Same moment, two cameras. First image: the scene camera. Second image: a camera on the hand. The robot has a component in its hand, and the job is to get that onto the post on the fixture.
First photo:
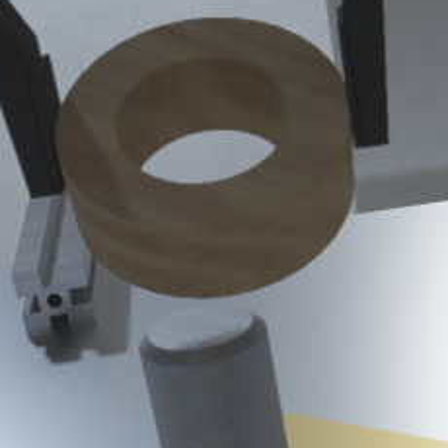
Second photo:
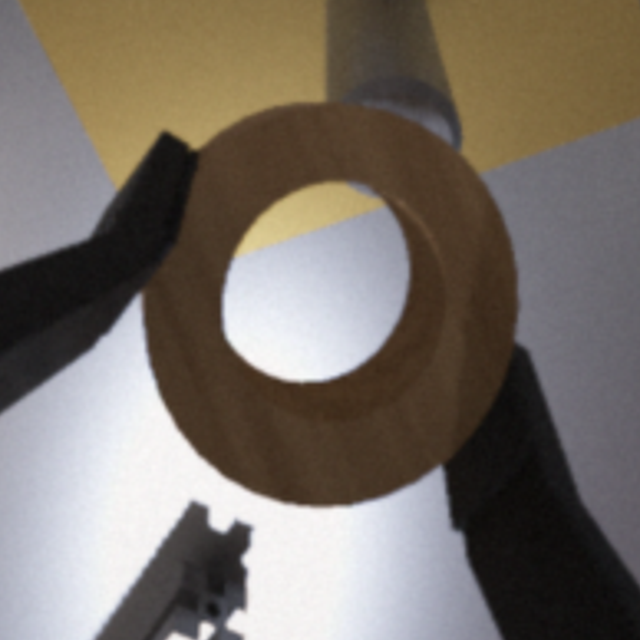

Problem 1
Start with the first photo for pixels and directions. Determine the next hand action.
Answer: Swing the component's tail end 28 degrees farther from the camera, pivoting on its leading end. Shift the component 6.5 mm left and 14.9 mm closer to the camera. Then push it straight on.
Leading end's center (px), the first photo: (213, 190)
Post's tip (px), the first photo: (200, 326)
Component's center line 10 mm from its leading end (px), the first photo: (206, 148)
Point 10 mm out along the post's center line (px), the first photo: (189, 271)
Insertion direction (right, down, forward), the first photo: [0.17, 0.87, 0.47]
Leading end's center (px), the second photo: (312, 273)
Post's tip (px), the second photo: (394, 145)
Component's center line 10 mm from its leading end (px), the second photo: (327, 288)
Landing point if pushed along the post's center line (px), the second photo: (313, 203)
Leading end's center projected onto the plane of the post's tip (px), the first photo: (231, 285)
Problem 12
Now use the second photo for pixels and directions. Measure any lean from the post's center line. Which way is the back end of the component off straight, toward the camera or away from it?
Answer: Toward the camera, by 25°.
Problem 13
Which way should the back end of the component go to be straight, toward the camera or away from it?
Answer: Away from the camera, by 25°.
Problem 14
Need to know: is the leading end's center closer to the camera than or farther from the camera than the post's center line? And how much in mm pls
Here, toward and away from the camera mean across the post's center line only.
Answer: 9.5 mm farther
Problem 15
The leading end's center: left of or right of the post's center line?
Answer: Left
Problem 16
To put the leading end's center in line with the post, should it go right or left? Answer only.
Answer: Right
